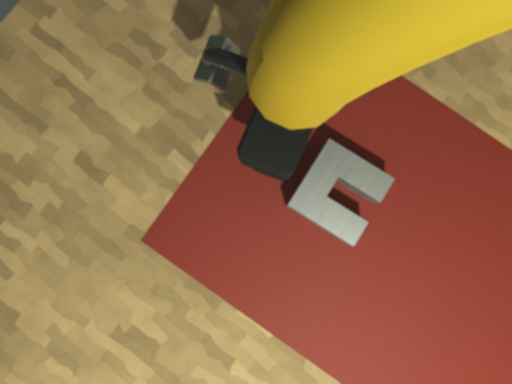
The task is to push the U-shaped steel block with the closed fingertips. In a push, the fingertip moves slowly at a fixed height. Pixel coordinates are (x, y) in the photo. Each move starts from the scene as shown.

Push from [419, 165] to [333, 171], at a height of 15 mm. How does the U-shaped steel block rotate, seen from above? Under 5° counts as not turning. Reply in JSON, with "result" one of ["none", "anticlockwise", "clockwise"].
{"result": "anticlockwise"}

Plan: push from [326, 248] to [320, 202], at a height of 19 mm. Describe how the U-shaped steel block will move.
It slides, and turns clockwise by about 15° (seen from above).

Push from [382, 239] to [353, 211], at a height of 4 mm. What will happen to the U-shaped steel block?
It slides along with almost no turn.

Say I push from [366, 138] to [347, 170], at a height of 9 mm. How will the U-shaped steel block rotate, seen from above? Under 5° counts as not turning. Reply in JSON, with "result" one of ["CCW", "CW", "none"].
{"result": "none"}
